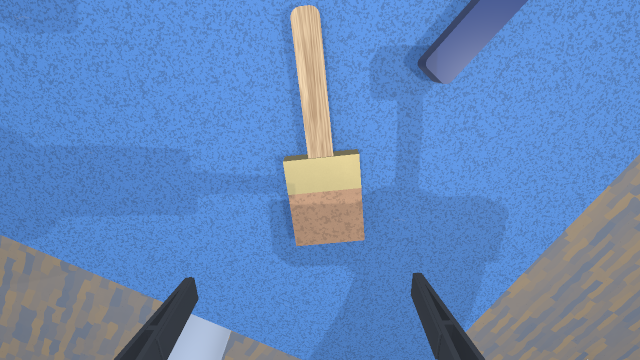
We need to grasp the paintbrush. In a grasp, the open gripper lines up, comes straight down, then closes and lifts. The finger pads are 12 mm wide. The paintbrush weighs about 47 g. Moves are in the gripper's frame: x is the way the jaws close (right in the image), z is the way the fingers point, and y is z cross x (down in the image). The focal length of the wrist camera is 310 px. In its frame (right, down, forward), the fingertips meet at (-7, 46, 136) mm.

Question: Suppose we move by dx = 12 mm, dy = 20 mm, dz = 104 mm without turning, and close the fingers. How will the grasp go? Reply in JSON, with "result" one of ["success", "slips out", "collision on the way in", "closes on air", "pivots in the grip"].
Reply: {"result": "success"}
